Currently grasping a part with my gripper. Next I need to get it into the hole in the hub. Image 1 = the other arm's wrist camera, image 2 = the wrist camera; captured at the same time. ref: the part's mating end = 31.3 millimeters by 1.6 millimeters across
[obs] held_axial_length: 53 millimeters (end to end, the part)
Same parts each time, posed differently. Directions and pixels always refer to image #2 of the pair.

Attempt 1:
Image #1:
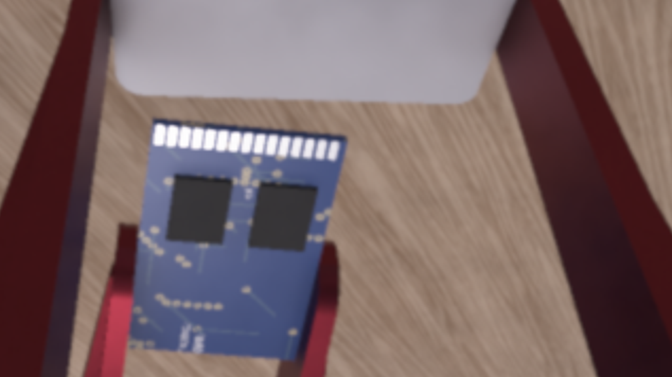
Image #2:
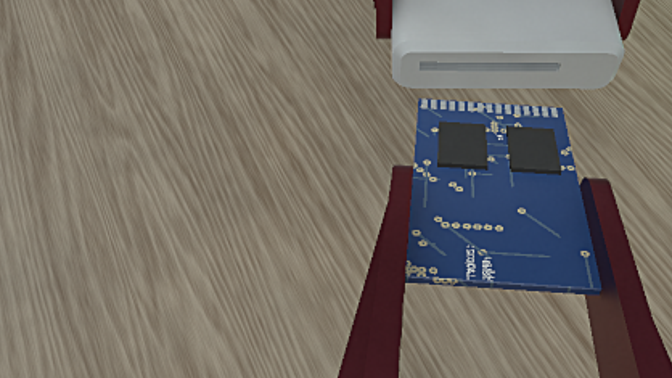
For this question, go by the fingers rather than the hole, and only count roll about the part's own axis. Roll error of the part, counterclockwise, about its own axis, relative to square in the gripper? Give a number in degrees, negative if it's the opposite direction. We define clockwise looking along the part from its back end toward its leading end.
0
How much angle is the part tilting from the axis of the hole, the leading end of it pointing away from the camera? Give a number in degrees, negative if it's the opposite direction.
+20
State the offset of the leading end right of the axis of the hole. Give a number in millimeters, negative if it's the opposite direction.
-1.0
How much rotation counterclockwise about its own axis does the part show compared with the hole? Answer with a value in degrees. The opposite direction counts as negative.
0
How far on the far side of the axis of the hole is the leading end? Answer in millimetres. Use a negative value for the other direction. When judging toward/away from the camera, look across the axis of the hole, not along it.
-3.1
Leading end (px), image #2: [490, 105]

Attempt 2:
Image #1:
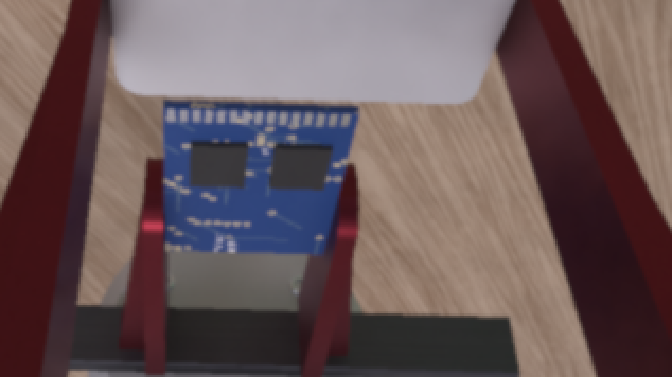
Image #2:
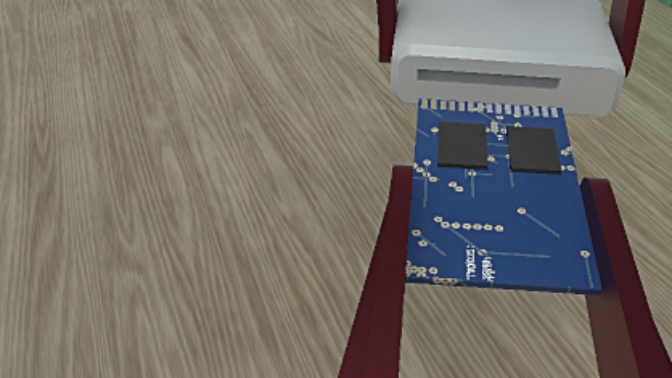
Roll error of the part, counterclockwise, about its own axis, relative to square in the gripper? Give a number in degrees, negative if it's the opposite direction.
0
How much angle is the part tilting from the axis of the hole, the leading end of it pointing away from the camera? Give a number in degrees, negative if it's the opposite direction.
0
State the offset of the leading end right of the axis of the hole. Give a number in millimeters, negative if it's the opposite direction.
0.0
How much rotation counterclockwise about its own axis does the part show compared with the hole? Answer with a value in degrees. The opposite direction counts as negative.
0
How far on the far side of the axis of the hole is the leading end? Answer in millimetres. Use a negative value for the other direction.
0.0
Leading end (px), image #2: [490, 105]
